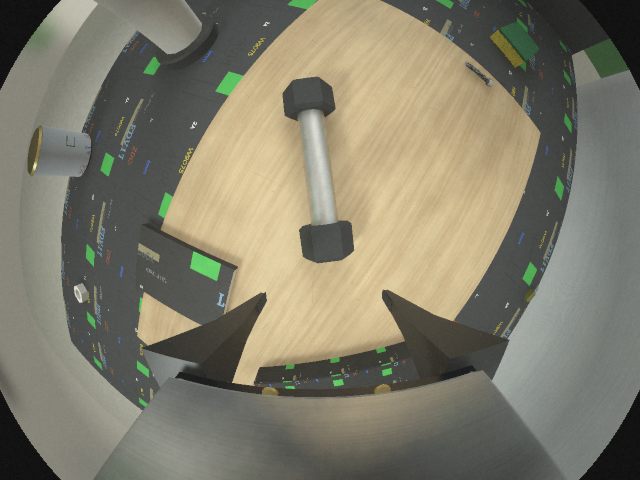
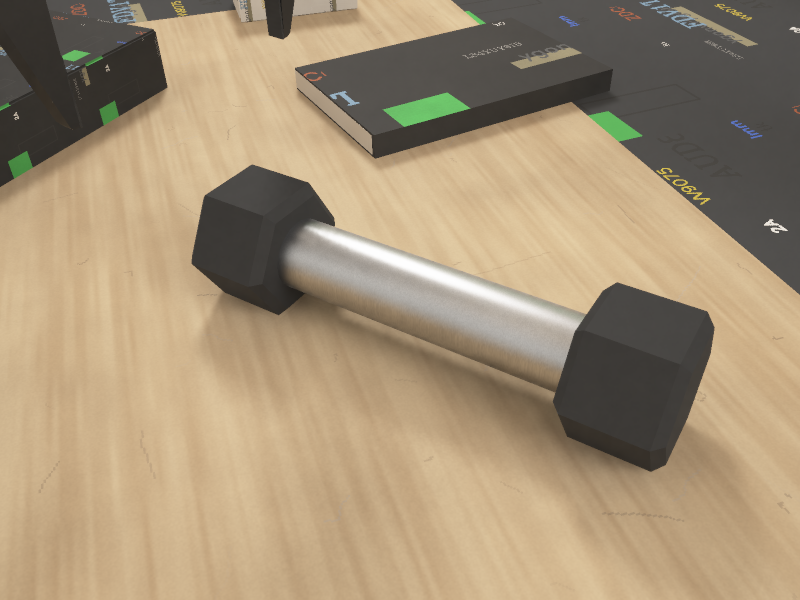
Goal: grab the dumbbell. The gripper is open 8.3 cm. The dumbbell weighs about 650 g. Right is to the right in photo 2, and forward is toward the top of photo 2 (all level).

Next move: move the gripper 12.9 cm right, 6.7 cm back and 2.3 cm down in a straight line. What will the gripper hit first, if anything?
Nothing
